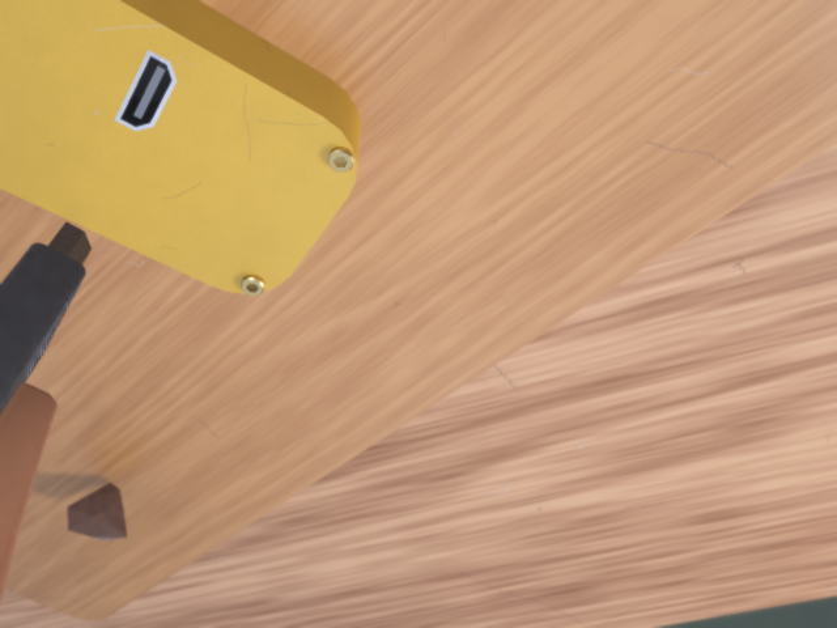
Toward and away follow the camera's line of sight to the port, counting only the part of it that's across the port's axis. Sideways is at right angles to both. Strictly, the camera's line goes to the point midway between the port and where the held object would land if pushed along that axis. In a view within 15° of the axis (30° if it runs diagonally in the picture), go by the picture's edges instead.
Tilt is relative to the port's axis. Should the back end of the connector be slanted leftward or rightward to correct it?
It should be slanted rightward.
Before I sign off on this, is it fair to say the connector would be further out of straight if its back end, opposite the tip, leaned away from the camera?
No
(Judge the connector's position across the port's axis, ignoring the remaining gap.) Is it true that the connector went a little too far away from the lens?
Yes
